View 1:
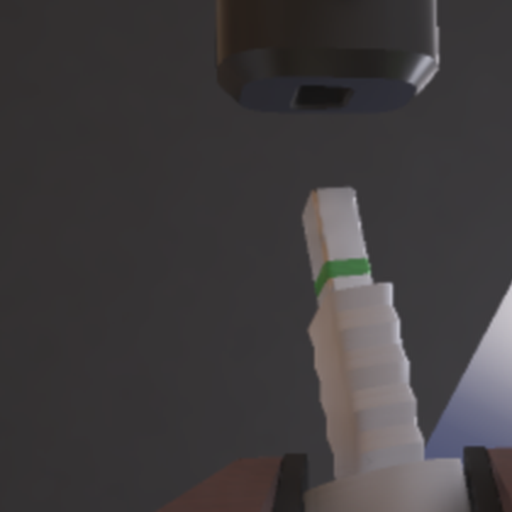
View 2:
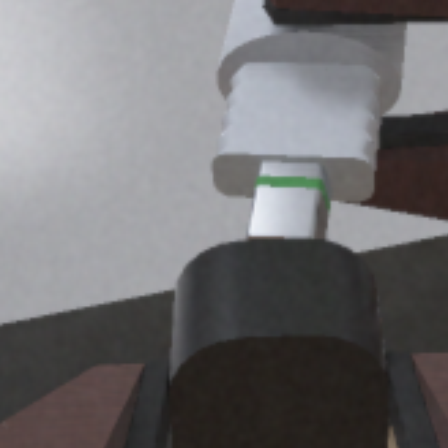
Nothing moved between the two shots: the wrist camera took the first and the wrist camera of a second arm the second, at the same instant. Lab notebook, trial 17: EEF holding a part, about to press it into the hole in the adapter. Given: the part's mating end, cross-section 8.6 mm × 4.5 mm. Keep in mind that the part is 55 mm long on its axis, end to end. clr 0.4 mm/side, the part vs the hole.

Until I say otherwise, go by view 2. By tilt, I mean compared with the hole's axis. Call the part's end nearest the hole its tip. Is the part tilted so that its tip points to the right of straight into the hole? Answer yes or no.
no
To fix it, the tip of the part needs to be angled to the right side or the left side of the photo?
It needs to be angled to the right side.
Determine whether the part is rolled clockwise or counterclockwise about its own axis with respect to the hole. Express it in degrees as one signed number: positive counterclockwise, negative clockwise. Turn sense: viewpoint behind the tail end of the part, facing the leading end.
-1
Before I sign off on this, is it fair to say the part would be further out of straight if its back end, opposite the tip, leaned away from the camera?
No
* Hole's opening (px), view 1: (322, 98)
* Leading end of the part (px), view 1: (327, 200)
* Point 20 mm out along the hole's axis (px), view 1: (327, 288)
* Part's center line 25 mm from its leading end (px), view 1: (373, 442)
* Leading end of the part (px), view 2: (280, 251)
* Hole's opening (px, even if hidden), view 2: (268, 320)
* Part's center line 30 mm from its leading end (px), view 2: (309, 75)
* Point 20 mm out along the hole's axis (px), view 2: (265, 203)
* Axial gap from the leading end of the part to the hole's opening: 11.1 mm
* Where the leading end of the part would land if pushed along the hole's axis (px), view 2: (283, 319)
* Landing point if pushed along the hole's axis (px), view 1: (324, 94)
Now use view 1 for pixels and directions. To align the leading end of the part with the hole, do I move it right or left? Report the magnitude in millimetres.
Left, 0.3 mm
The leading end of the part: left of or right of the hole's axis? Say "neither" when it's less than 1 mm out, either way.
neither
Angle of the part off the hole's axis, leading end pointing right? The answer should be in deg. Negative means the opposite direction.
-9
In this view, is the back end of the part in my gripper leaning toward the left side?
No
